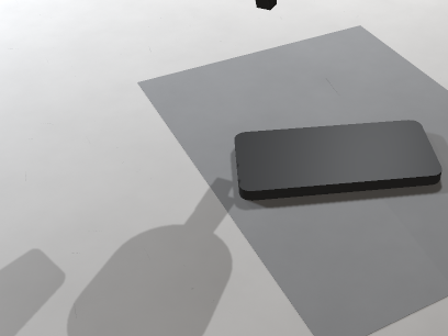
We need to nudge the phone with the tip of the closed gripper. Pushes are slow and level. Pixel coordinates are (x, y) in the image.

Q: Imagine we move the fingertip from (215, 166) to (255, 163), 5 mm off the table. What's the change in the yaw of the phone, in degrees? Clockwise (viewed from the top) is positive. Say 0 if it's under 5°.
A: 0
